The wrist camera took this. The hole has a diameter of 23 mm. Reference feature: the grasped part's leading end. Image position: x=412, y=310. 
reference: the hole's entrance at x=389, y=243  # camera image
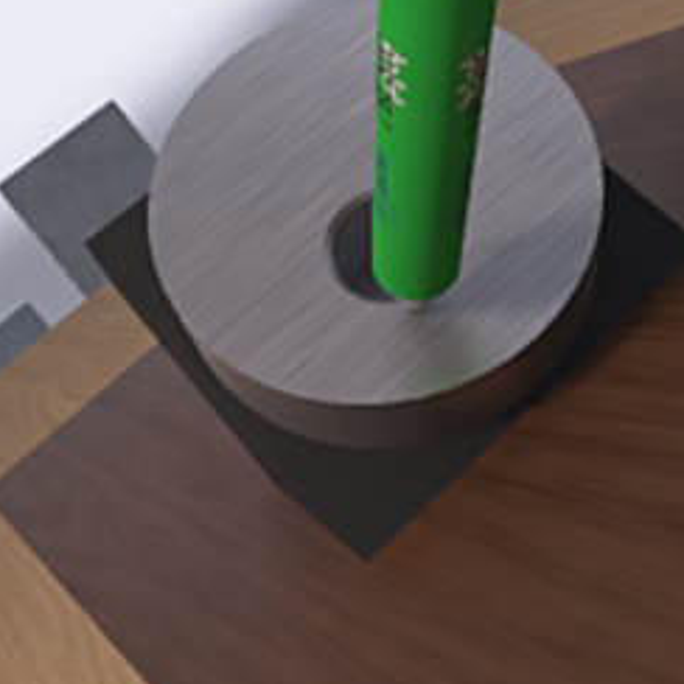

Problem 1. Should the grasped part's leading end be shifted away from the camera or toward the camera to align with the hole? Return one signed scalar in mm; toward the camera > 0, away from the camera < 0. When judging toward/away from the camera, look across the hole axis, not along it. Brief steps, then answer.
Leading end at x=412, y=310, hole at x=389, y=243
Gap along the axis ≈ 0.3 mm
Pushed straight in, it lands at x=412, y=311
Its miss has a component of 70.9 px toward the camera
Scale that way ≈ 4.77 px/mm
Offset = 70.9 / 4.77 = 14.9 mm
Final answer: -14.9
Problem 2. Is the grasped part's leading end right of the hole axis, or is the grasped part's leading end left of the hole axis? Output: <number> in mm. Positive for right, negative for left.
1.6
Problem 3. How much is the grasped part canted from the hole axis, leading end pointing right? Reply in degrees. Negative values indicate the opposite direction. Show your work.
Leading end at x=412, y=310
50 mm back along its center line: x=424, y=163
If it were straight, that would be at x=384, y=180
The difference has a component of 42.7 px right
At about 6.45 px/mm, that's 42.7 / 6.45 = 6.6 mm
Its rear end leans asin(6.6 / 50) = 8° that way, so its leading end points left
Final answer: -8
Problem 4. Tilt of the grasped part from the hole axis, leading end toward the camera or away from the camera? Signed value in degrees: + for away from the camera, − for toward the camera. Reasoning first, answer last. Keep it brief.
If it were straight, the grasped part would be seen about 24° from end-on
It's seen about 27° from end-on
Its rear end leans 27 - 24 = 3° away from the camera, so its leading end points toward the camera
Final answer: -3
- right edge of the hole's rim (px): x=446, y=230
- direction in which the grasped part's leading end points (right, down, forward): [-0.04, 0.56, 0.82]
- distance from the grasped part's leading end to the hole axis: 15.0 mm
